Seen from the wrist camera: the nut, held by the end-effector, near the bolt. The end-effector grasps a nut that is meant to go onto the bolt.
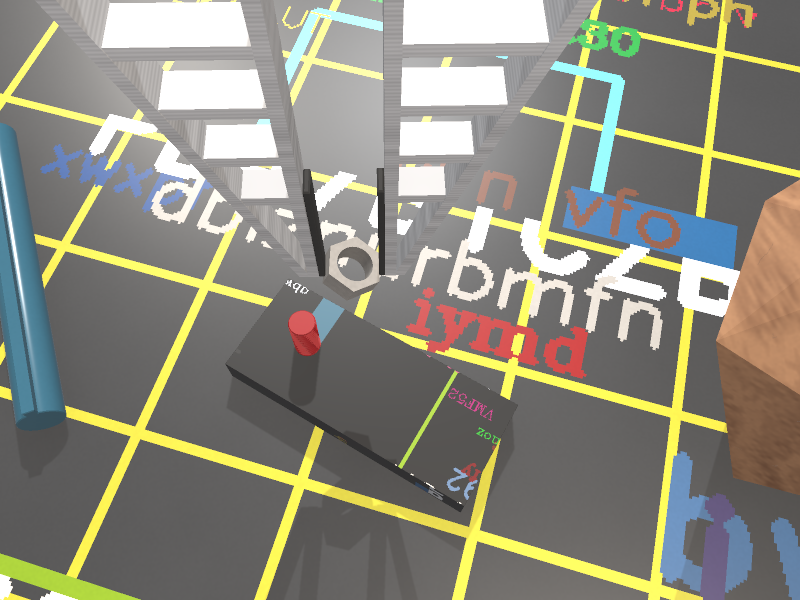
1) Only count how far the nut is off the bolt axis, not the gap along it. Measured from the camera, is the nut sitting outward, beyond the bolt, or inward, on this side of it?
Outward
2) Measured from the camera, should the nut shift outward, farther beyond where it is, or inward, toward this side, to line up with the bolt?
Inward
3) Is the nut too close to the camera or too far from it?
Too far
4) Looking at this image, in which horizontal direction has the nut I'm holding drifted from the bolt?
To the right.
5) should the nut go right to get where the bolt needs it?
no
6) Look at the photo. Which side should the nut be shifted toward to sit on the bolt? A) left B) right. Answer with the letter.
A
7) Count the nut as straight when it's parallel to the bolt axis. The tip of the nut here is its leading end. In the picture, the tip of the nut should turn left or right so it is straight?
right
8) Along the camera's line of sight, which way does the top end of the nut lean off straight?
Toward the camera
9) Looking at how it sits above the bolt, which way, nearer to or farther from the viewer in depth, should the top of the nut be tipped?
Away from the viewer
